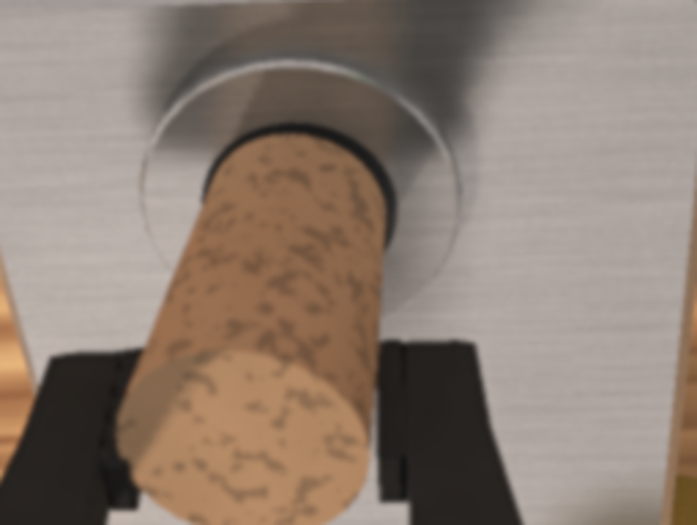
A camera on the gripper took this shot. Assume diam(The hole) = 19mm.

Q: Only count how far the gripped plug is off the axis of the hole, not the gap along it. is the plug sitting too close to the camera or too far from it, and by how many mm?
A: too close to the camera, 0.8 mm

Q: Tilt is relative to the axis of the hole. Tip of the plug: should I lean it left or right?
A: Left.

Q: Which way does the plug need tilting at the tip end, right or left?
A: Left
